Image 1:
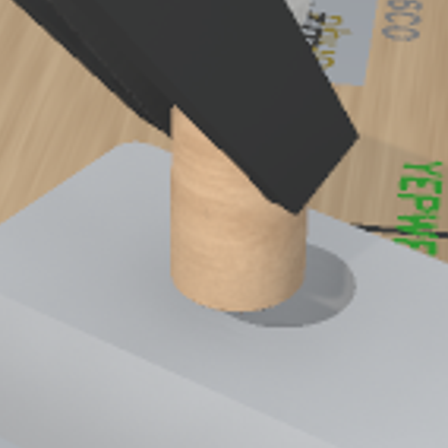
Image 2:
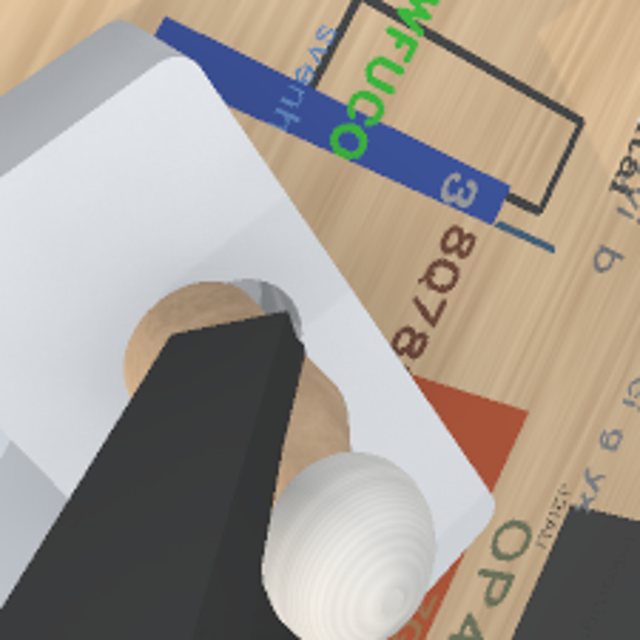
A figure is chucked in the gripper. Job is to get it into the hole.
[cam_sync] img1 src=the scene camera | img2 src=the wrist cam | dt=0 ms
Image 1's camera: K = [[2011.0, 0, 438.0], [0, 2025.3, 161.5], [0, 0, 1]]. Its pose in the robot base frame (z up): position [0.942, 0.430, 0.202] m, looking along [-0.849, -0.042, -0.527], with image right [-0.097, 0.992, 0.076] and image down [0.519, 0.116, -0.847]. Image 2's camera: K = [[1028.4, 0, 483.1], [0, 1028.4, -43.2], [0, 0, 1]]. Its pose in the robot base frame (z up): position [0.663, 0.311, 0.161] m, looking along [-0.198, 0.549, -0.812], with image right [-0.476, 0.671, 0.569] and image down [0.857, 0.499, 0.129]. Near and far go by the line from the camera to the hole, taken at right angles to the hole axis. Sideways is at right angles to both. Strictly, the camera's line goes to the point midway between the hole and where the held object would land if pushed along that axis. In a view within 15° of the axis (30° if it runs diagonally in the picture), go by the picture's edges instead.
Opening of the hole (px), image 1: (280, 282)
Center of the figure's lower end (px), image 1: (237, 274)
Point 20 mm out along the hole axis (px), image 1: (285, 168)
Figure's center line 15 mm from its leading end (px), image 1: (240, 188)
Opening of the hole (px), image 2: (230, 354)
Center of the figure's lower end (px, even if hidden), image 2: (194, 348)
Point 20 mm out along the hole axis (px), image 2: (288, 423)
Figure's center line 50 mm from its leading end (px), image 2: (364, 566)
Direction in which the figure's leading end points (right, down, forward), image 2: [-0.57, -0.13, 0.81]
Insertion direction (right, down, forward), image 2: [-0.57, -0.13, 0.81]
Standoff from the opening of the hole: 1 mm
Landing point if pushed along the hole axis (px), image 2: (192, 345)
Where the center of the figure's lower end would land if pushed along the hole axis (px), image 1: (237, 279)
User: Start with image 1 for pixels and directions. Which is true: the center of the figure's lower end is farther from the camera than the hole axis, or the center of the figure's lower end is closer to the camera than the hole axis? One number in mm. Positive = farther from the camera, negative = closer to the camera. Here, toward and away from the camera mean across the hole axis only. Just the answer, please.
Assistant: 0
